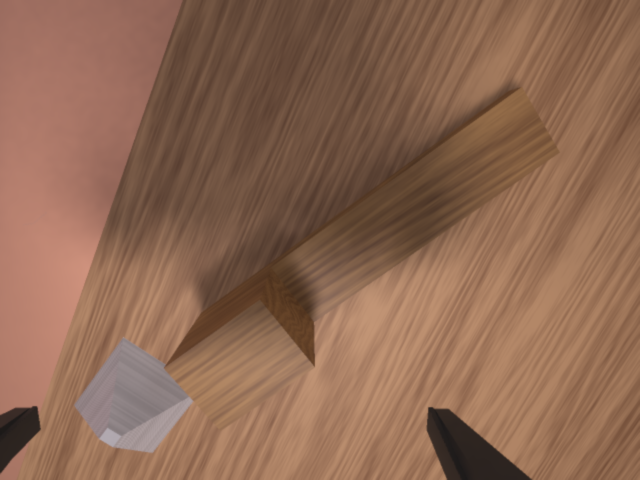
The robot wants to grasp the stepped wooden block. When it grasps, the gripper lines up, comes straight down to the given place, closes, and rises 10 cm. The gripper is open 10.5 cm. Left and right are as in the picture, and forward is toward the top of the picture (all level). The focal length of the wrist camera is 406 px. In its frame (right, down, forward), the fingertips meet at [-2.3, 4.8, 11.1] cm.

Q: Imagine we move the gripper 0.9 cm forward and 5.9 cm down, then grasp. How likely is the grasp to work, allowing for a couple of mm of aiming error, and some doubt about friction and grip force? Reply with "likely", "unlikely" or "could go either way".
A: unlikely
